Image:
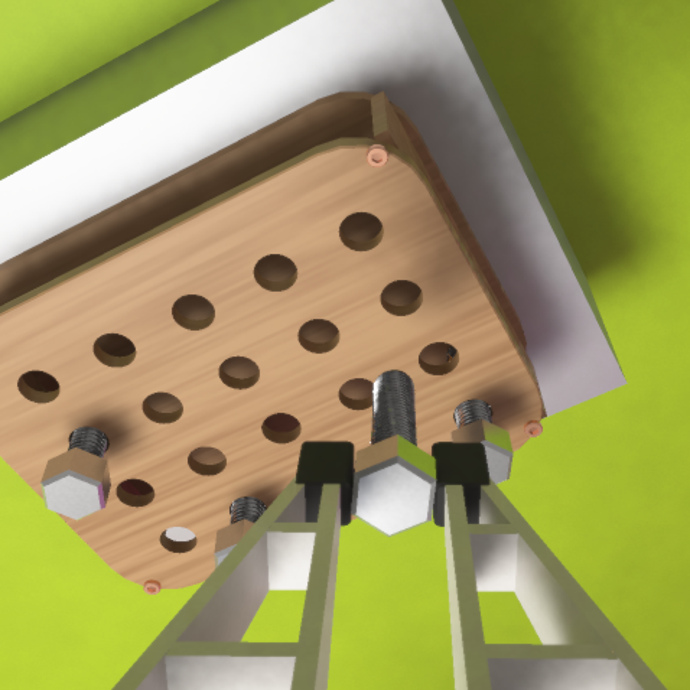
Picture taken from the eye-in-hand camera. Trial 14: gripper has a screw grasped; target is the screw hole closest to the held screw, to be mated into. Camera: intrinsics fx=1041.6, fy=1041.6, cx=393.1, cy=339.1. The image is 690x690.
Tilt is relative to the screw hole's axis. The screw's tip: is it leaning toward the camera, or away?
away
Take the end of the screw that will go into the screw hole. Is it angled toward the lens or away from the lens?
Away from the lens
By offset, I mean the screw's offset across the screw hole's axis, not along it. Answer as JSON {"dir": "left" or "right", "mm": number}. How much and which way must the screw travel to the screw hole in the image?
{"dir": "right", "mm": 3.2}
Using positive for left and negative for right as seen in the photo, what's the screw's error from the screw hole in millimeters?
+3.2 mm
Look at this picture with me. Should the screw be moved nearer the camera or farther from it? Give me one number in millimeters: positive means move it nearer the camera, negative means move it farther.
+4.3 mm
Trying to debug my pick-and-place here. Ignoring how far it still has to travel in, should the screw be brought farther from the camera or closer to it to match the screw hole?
Closer
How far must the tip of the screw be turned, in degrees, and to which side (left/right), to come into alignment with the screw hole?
2 degrees, left
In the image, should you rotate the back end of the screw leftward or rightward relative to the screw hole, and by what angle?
Rightward, 2°
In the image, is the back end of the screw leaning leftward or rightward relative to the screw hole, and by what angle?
Leftward, 2°
